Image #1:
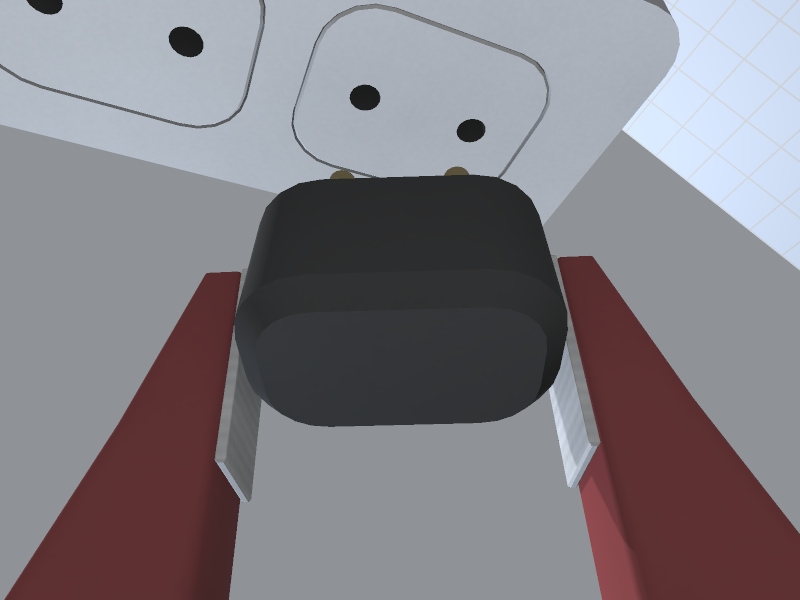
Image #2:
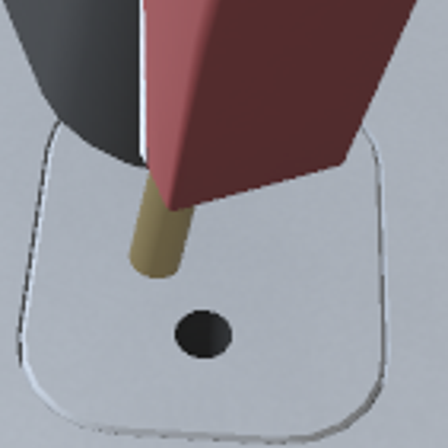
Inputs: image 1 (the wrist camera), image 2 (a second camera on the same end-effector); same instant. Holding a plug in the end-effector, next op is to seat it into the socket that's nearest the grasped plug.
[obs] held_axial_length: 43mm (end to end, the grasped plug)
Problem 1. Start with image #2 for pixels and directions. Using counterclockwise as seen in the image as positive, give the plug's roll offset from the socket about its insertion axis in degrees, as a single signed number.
23

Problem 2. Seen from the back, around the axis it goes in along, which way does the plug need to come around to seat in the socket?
Clockwise

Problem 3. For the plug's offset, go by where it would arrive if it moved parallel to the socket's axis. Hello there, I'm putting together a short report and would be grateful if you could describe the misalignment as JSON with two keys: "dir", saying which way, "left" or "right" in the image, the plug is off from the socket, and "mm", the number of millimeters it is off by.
{"dir": "left", "mm": 8.1}

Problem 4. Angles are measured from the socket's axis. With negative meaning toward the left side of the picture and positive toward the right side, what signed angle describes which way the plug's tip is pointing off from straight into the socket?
-10°

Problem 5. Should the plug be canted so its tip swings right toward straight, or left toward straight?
Right

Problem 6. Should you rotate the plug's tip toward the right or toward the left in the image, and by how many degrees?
Toward the right, 10°

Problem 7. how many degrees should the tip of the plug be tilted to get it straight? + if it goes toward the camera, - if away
-5°

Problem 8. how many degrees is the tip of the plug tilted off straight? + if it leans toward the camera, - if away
+5°

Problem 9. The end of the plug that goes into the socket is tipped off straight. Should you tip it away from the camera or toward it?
away

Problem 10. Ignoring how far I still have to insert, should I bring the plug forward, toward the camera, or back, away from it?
I should bring it forward.

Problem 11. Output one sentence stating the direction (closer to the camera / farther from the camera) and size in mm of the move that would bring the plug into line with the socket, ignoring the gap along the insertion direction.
Move it 1.1 mm closer to the camera.

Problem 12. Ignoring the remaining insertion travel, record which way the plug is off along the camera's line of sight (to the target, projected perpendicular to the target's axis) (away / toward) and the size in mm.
Away, 1.1 mm
